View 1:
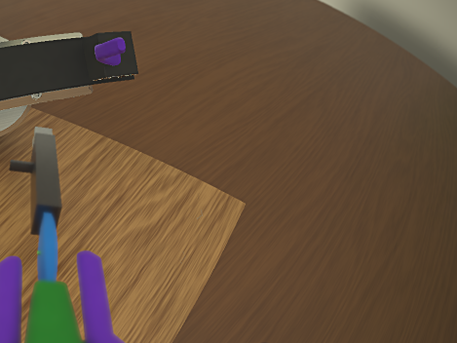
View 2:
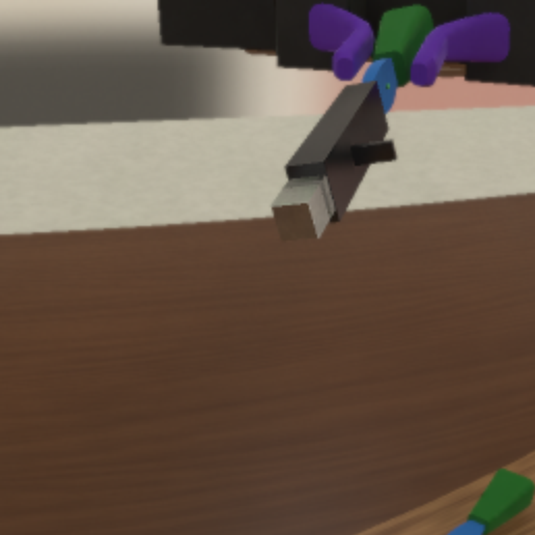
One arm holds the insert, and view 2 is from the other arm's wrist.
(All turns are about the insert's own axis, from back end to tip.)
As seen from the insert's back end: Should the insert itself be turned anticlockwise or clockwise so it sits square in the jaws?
Anticlockwise
